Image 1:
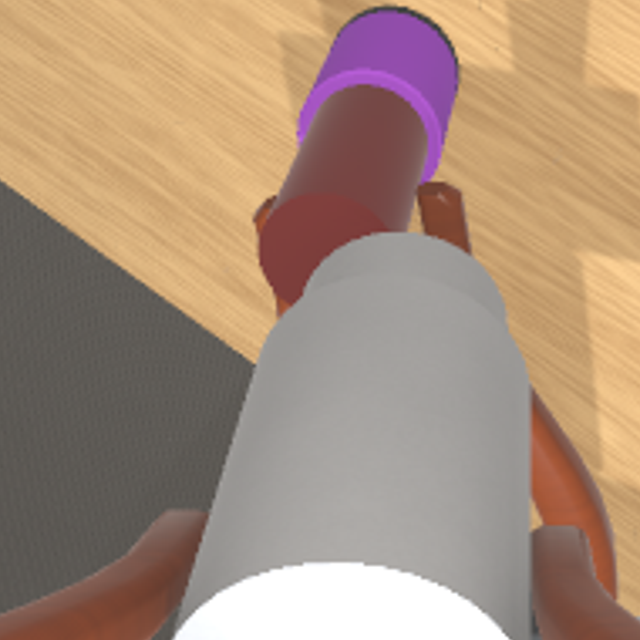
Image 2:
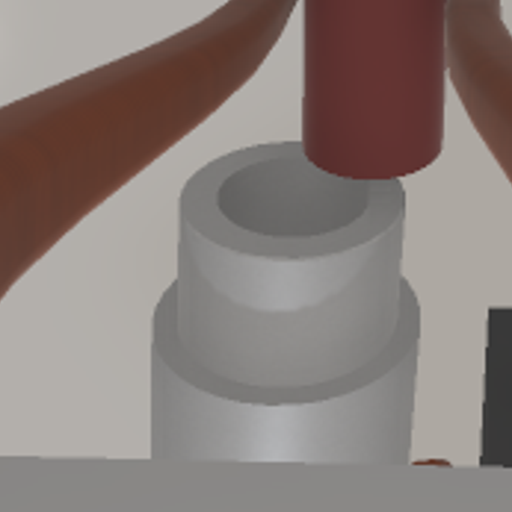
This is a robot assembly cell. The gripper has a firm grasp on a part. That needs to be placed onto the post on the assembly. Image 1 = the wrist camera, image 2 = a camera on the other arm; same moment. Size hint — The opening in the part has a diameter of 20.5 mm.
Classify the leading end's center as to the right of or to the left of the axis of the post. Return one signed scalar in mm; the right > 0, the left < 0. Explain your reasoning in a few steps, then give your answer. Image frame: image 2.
Leading end at [294, 194], post at [373, 142]
Gap along the axis ≈ 2.4 mm
Pushed straight on, it lands at [294, 179]
Its miss has a component of 78.1 px to the left
Scale that way ≈ 7.23 px/mm
Offset = 78.1 / 7.23 = 10.8 mm
Final answer: -10.8

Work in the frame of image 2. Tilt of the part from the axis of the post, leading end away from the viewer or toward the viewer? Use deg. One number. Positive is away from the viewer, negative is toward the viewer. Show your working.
Leading end at [294, 194]
30 mm back along its center line: [286, 378]
If it were straight, that would be at [294, 376]
The difference has a component of 2.6 px toward the viewer
At about 4.81 px/mm, that's 2.6 / 4.81 = 0.5 mm
Its rear end leans asin(0.5 / 30) = 1° that way, so its leading end points away from the viewer
Final answer: 1

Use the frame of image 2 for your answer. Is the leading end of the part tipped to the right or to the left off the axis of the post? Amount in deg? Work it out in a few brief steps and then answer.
Leading end at [294, 194]
30 mm back along its center line: [286, 378]
If it were straight, that would be at [294, 376]
The difference has a component of 7.9 px to the left
At about 7.11 px/mm, that's 7.9 / 7.11 = 1.1 mm
Its rear end leans asin(1.1 / 30) = 2° that way, so its leading end points to the right
Final answer: right, 2 deg

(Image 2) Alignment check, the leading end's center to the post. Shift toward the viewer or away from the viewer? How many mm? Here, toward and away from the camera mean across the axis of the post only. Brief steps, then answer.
Image 2: leading end at [294, 194], post at [373, 142]
Image 1: leading end at [404, 324], post at [327, 257]
Let g be the gap along the axis, d the offset away from image 2's camera, and s the offset to the right in image 2
s ≈ -10.8 mm
In image 2 it looks 6.9 mm out along the axis: 0.87 g - 0.5 d - 0.02 s = 6.9
In image 1 it looks 5.3 mm out along the axis: 0.47 g - 0.82 d + 0.33 s = 5.3
Solving: g = 2.2 mm, d = -9.6 mm
Final answer: away, 9.6 mm
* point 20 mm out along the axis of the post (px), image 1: [303, 325]
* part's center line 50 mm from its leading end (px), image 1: [372, 539]
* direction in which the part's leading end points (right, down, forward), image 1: [-0.03, -0.56, 0.82]
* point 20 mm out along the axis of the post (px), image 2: [370, 260]
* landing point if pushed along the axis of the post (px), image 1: [406, 316]

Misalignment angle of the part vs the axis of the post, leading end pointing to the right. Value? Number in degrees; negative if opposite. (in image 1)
-2
